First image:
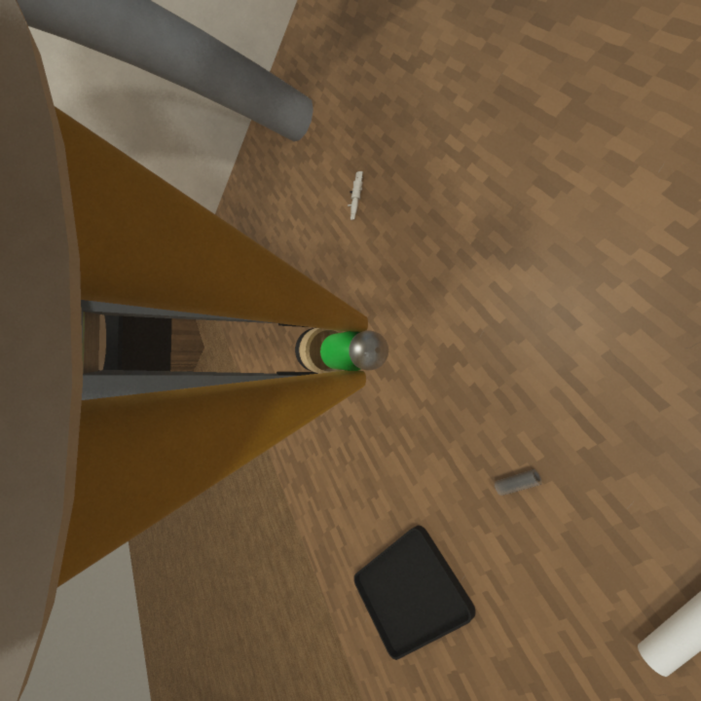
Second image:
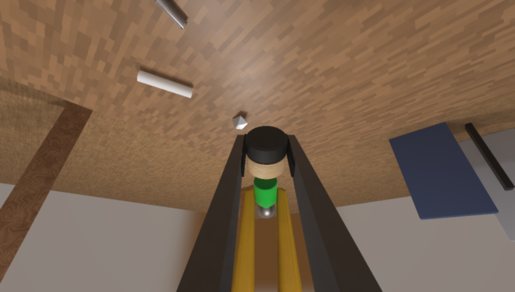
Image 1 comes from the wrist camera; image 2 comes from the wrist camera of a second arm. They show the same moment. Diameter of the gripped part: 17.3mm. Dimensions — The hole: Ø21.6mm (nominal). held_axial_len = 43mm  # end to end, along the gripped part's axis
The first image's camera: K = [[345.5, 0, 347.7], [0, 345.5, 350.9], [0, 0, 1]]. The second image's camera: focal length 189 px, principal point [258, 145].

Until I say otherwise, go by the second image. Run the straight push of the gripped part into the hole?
Yes. It's lined up and straight, so slide it straight in.
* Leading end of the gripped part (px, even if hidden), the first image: [337, 351]
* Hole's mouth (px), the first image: [329, 350]
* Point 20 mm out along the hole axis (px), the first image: [343, 351]
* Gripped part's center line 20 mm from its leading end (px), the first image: [353, 351]
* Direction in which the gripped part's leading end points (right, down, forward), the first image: [-0.37, 0.01, 0.93]
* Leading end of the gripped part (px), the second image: [265, 180]
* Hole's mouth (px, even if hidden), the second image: [265, 164]
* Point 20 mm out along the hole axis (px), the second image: [265, 184]
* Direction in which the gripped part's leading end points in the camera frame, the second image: [-0.04, -0.78, -0.62]
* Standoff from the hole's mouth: 0.0149 m
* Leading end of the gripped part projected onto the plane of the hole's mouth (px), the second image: [265, 165]
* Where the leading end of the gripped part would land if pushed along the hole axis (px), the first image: [327, 350]
